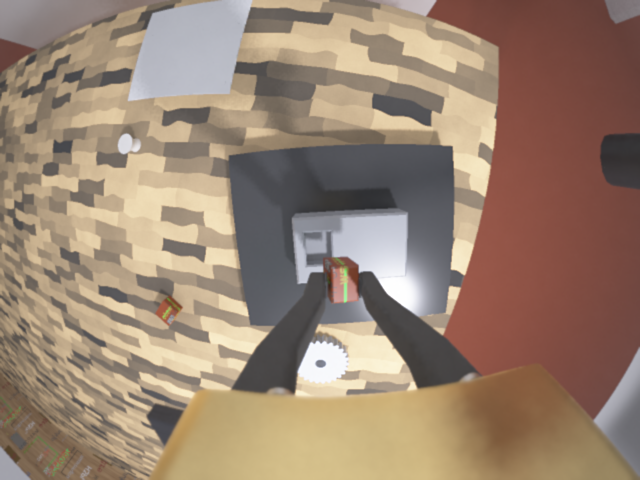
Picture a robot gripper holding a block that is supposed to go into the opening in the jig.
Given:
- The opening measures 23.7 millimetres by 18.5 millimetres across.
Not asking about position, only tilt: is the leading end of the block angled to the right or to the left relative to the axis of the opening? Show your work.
Leading end at (334, 272)
20 mm back along its center line: (343, 282)
If it were straight, that would be at (336, 285)
The difference has a component of 7.0 px to the right
At about 1.85 px/mm, that's 7.0 / 1.85 = 3.8 mm
Its rear end leans asin(3.8 / 20) = 11° that way, so its leading end points to the left
Answer: Left
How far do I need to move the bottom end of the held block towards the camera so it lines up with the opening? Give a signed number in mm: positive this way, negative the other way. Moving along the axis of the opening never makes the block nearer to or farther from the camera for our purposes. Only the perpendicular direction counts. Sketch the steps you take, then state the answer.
Leading end at (334, 272), opening at (318, 248)
Gap along the axis ≈ 25.7 mm
Pushed straight in, it lands at (333, 260)
Its miss has a component of 11.6 px further from the camera
Scale that way ≈ 1.37 px/mm
Offset = 11.6 / 1.37 = 8.5 mm
Answer: 8.5
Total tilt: 12°
